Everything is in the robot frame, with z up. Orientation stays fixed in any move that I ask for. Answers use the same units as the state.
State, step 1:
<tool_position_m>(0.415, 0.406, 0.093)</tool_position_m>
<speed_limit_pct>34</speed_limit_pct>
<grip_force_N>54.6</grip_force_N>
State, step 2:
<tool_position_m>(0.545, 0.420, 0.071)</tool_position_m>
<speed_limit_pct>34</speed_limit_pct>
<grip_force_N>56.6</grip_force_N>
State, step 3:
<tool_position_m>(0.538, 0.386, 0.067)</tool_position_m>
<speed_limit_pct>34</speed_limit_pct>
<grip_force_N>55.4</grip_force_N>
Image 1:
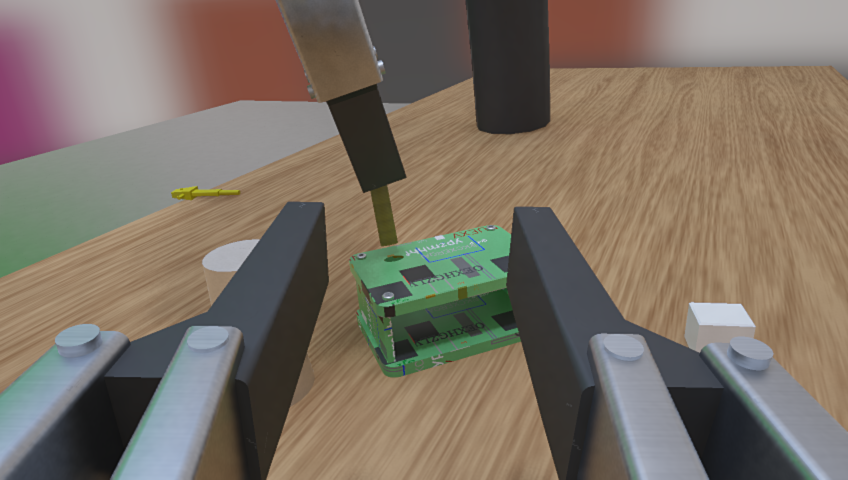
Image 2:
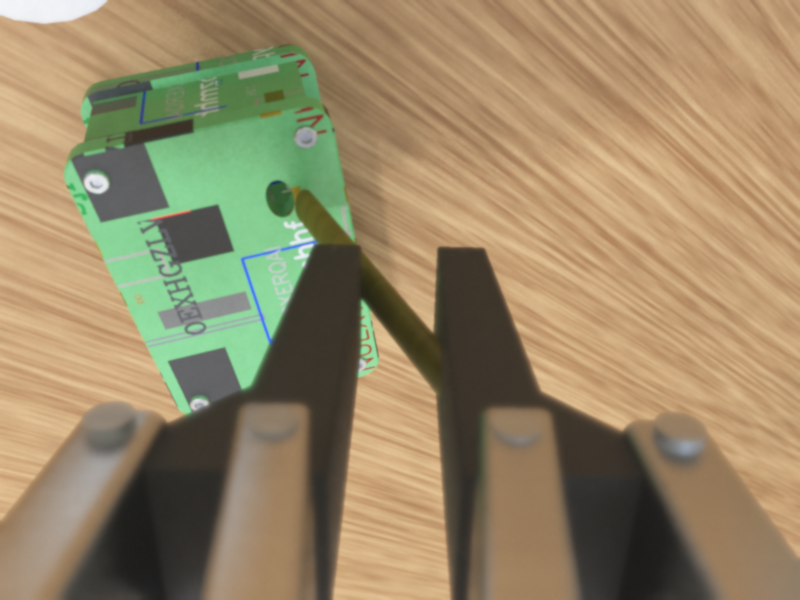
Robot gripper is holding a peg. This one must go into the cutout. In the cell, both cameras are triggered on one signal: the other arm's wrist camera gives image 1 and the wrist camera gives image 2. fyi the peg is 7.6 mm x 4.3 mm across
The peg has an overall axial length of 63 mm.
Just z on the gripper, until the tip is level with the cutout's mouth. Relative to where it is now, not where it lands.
(0.000, 0.000, -0.005)

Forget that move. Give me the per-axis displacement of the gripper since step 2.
(-0.007, -0.034, -0.004)

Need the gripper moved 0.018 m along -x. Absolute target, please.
(0.520, 0.386, 0.067)
